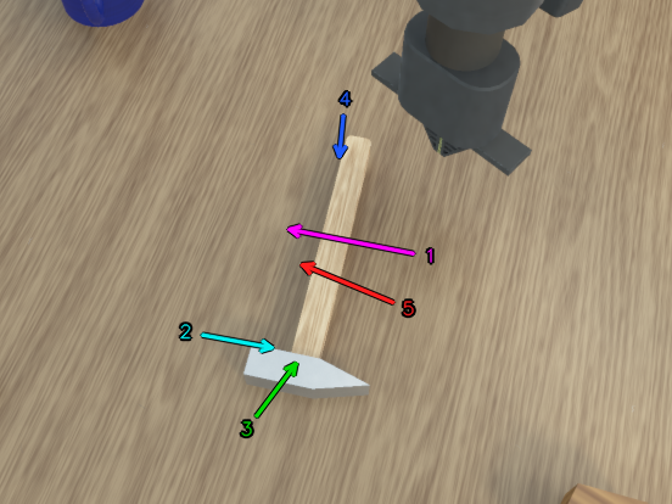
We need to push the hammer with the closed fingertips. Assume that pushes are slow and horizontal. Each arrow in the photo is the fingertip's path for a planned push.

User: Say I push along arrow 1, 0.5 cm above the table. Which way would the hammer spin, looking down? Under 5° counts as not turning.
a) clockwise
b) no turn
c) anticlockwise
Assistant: c
